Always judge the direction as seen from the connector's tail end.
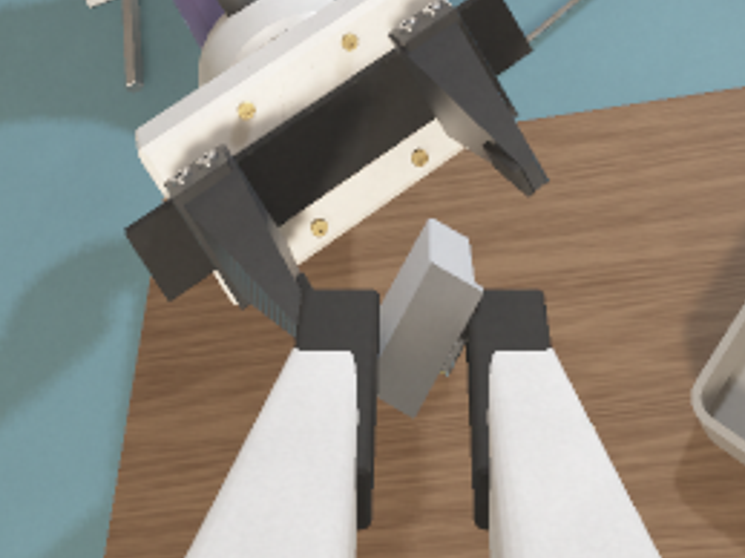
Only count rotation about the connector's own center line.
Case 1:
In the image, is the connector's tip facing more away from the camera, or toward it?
away
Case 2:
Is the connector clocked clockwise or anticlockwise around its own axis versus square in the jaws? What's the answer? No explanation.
clockwise
